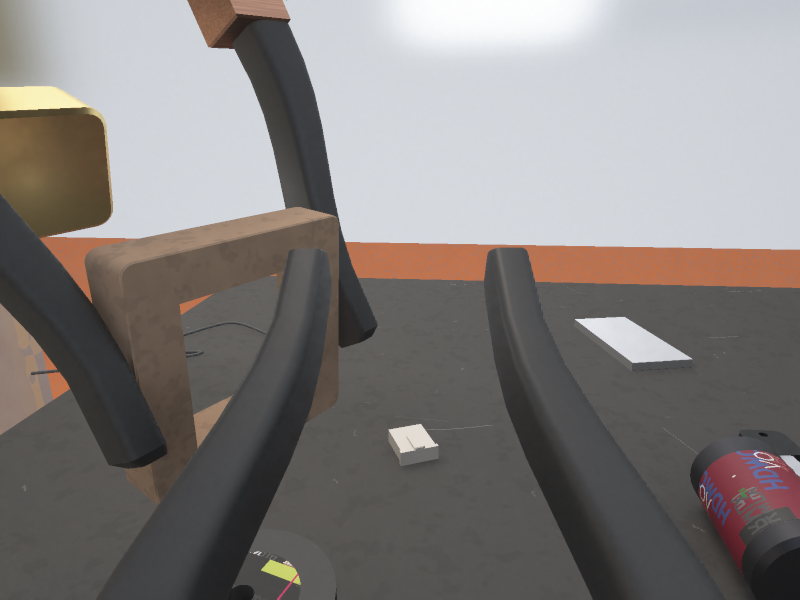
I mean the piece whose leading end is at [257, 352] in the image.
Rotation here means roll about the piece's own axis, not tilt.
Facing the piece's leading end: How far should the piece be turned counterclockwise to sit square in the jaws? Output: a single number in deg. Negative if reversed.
+2

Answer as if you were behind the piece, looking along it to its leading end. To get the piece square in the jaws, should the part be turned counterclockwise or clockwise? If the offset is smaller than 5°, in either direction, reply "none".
none

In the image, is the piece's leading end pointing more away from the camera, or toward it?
Toward

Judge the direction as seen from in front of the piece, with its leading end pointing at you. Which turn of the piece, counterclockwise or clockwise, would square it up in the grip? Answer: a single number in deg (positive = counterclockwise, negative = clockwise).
+2

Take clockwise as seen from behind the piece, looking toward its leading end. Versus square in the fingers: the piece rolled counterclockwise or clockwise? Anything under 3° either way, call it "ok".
ok
